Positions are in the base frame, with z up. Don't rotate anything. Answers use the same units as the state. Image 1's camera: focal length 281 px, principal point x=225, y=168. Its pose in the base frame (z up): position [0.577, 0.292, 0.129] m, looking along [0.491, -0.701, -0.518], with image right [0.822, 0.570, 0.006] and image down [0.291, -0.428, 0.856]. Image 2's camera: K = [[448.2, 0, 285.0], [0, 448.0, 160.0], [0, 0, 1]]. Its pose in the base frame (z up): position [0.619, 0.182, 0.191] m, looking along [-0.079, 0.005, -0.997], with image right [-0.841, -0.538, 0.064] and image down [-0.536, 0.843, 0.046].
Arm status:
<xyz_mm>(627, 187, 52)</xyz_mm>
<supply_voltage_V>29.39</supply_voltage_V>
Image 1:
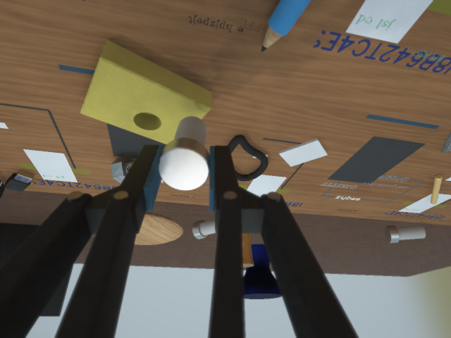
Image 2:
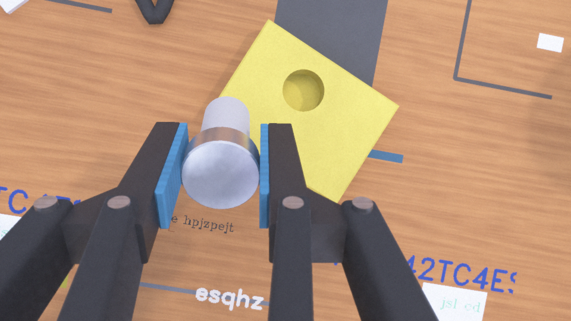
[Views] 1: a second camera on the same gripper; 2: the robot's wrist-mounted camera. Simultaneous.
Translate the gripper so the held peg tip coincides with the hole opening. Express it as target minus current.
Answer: (-18, -25, -15)

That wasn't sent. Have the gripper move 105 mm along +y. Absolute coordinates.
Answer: (627, 292, 52)
